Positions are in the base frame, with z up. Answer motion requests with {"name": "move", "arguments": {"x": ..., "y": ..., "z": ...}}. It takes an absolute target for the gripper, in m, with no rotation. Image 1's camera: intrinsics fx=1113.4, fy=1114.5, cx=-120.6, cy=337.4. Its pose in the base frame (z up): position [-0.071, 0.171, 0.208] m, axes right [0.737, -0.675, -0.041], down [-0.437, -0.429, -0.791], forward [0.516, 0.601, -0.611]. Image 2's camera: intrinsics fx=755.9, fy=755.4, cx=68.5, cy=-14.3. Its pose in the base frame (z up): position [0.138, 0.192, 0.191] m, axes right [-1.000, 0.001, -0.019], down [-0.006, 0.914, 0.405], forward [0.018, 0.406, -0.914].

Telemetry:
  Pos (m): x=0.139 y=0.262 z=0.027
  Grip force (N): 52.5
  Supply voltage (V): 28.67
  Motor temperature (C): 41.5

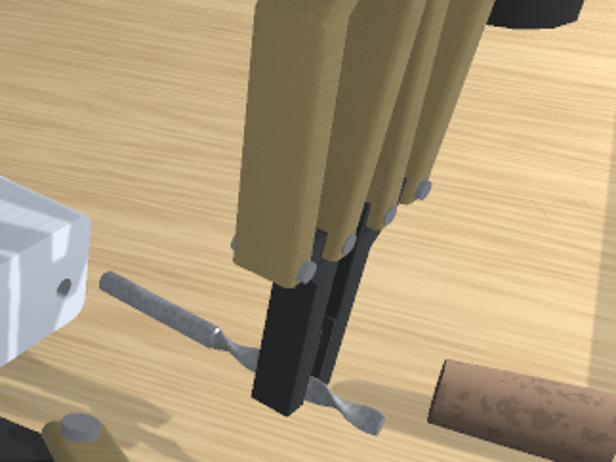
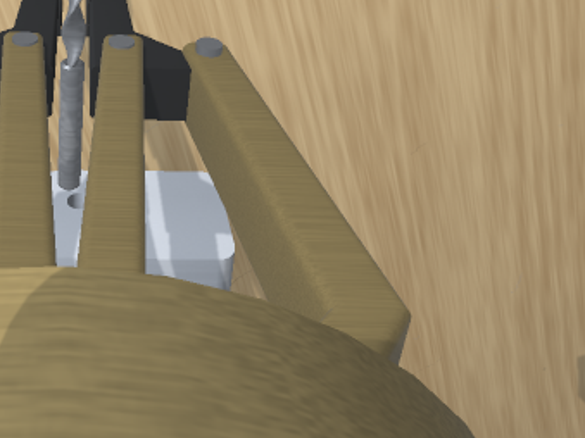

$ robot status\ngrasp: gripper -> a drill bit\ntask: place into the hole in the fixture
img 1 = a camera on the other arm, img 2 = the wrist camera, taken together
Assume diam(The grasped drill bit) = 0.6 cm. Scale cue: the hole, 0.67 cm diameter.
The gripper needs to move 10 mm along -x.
{"name": "move", "arguments": {"x": 0.129, "y": 0.262, "z": 0.027}}
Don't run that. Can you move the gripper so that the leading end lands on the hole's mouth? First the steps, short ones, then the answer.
Now at x=0.139 y=0.262 z=0.027
Move by x=-0.003 y=0.012 z=-0.008
x: 0.139 - 0.003 = 0.136
y: 0.262 + 0.012 = 0.274
z: 0.027 - 0.008 = 0.019
Answer: {"name": "move", "arguments": {"x": 0.136, "y": 0.274, "z": 0.019}}
